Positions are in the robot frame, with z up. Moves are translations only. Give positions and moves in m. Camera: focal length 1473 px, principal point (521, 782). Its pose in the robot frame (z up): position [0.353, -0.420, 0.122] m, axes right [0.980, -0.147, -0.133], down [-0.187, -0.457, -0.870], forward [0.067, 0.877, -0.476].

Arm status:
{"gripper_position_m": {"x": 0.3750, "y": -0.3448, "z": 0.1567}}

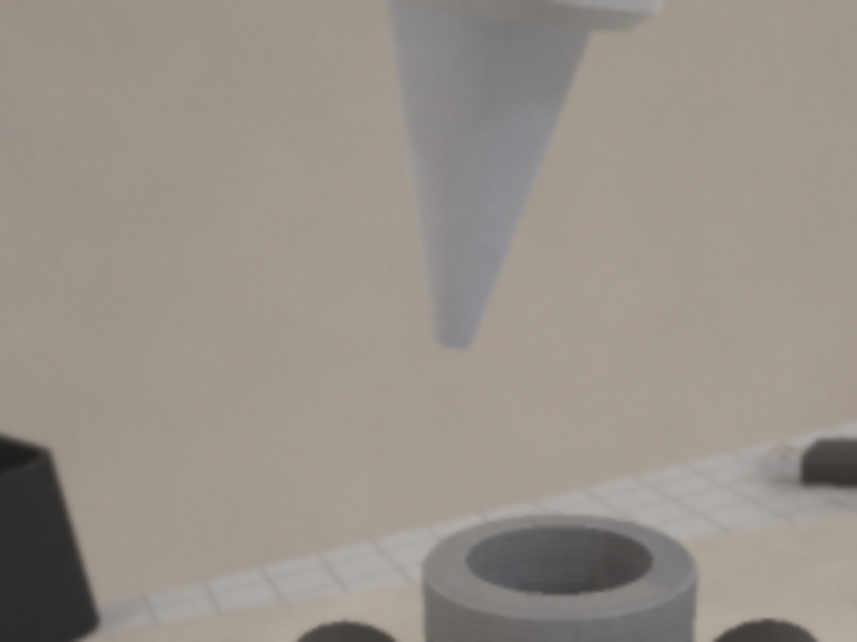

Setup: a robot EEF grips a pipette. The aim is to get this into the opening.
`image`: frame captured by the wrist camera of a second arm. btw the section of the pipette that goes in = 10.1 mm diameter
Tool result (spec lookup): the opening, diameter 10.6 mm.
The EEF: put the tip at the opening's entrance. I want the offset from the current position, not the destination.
{"x": 0.0040, "y": -0.0021, "z": -0.0122}
